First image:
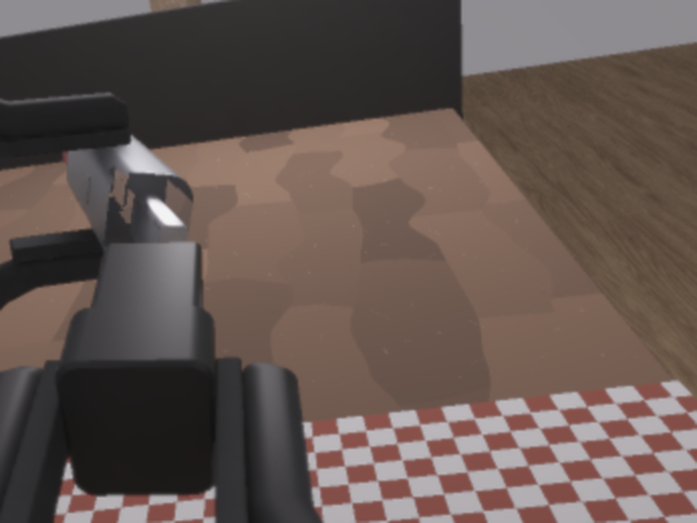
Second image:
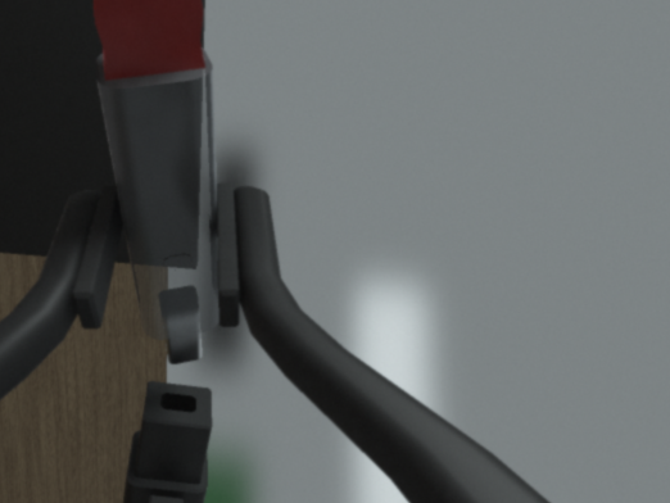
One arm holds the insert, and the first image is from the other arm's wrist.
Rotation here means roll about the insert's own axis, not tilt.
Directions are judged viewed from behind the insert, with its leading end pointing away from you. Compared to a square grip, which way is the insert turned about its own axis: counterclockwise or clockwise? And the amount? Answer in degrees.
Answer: 12 degrees counterclockwise

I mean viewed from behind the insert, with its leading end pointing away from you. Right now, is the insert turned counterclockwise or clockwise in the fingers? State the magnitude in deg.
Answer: 12 degrees counterclockwise

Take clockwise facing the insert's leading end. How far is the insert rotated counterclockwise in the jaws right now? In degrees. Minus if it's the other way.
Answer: -12

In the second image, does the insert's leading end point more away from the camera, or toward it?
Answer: away

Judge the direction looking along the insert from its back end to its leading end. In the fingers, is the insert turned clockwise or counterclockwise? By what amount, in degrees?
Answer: 12 degrees counterclockwise
